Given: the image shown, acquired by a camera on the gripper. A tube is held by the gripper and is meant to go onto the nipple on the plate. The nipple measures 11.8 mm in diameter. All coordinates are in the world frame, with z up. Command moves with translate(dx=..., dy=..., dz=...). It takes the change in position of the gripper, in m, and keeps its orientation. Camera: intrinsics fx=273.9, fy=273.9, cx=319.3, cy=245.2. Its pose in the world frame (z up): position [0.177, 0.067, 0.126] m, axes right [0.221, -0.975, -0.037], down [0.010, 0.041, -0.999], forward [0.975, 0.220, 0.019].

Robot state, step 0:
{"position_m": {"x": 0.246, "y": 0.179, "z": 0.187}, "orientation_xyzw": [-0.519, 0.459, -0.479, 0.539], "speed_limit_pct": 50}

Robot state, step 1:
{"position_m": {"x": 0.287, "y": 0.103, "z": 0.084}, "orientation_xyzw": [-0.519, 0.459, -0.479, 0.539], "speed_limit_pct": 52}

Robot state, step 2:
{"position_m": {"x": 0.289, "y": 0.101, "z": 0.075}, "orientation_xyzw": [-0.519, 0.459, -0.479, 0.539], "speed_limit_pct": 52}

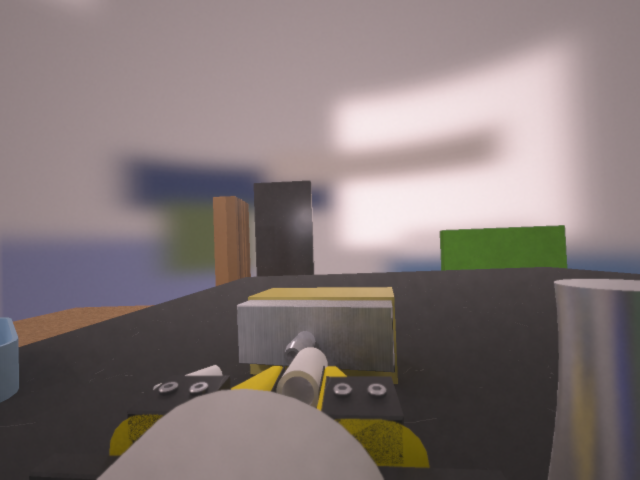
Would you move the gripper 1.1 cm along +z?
translate(dx=0.000, dy=0.000, dz=0.011)

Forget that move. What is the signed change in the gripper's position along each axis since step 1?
{"x": 0.002, "y": -0.002, "z": -0.009}
